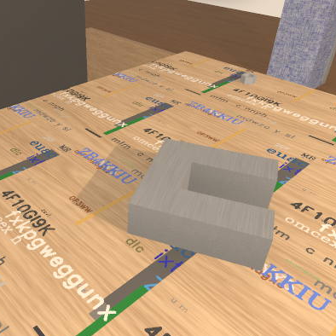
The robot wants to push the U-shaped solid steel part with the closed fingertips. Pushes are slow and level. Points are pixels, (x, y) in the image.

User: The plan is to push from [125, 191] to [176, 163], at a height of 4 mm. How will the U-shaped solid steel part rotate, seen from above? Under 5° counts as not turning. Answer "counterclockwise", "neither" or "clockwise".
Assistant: clockwise
